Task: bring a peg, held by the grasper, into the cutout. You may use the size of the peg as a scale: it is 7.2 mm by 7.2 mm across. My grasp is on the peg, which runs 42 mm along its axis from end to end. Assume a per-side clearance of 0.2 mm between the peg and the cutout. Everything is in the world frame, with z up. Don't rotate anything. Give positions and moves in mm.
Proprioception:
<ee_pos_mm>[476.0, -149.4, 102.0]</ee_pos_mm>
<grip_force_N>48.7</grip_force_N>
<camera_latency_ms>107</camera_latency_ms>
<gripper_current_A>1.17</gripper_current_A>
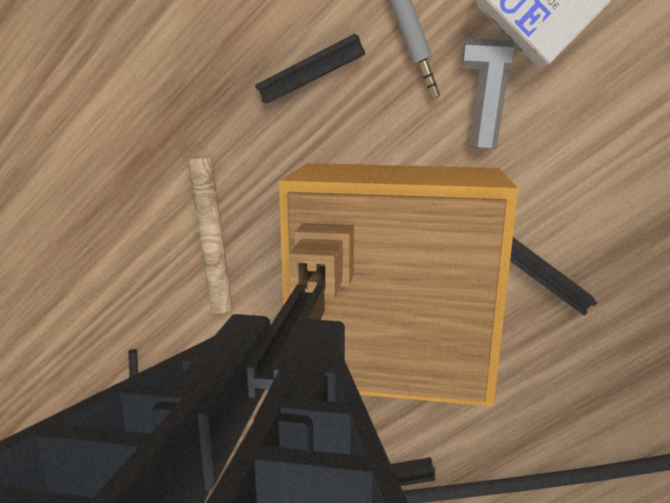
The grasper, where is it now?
[476.0, -149.4, 102.0]
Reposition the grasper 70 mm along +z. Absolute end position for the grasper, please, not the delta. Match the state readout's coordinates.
[476.0, -149.4, 172.0]
